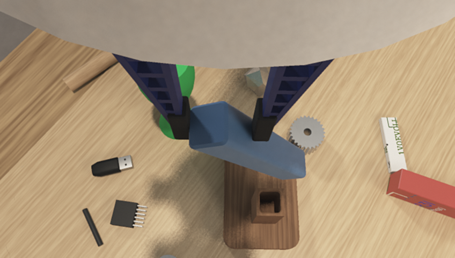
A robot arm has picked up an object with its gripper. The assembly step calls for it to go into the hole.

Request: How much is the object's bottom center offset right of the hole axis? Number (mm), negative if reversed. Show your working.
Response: Bottom at [292, 165], hole at [270, 201]
Gap along the axis ≈ 89.6 mm
Pushed straight in, it lands at [270, 196]
Its miss has a component of 0.4 px right
Scale that way ≈ 1.3 px/mm
Offset = 0.4 / 1.3 = 0.3 mm
So: 0.3
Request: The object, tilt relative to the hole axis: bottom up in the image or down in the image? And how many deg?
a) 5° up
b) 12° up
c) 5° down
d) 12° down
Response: a
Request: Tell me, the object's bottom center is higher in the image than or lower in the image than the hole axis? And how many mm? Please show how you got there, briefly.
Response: Bottom at [292, 165], hole at [270, 201]
Gap along the axis ≈ 89.6 mm
Pushed straight in, it lands at [270, 196]
Its miss has a component of 5.2 px up in the image
Scale that way ≈ 1.31 px/mm
Offset = 5.2 / 1.31 = 4.0 mm
So: 4.0 mm higher
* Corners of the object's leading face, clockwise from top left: [279, 154], [303, 151], [304, 176], [281, 178]
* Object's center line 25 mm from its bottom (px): [275, 157]
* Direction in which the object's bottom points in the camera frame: [0.47, 0.24, 0.85]
